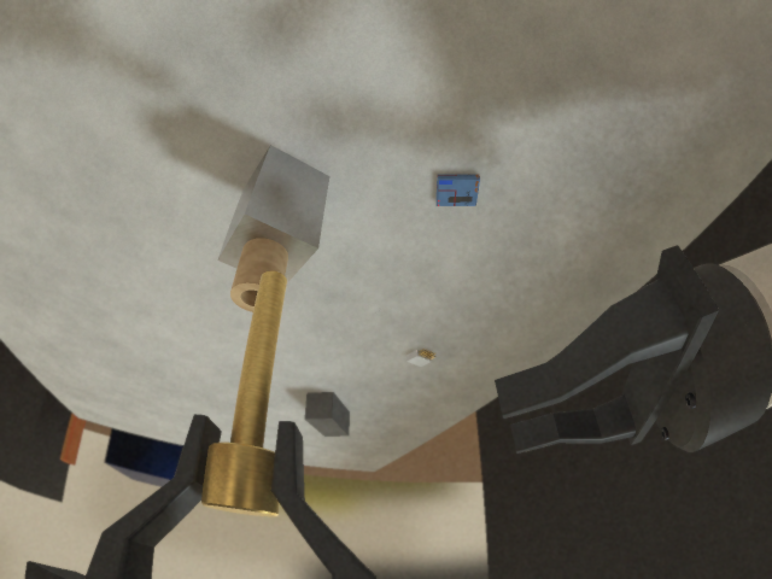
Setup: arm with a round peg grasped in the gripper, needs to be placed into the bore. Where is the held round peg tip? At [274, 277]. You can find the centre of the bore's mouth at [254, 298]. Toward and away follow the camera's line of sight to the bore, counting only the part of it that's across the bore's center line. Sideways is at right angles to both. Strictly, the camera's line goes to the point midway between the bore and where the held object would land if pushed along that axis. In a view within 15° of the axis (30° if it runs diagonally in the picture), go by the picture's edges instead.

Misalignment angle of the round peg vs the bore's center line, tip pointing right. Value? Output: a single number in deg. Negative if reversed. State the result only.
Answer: 0
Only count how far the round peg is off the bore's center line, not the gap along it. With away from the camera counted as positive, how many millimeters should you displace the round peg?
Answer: 20 mm
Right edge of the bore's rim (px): [268, 302]
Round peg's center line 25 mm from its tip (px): [261, 344]
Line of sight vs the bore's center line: 57 degrees
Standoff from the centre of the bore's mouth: 3 mm
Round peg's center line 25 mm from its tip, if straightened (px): [261, 344]
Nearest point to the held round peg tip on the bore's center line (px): [253, 306]
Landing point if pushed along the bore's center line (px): [276, 269]
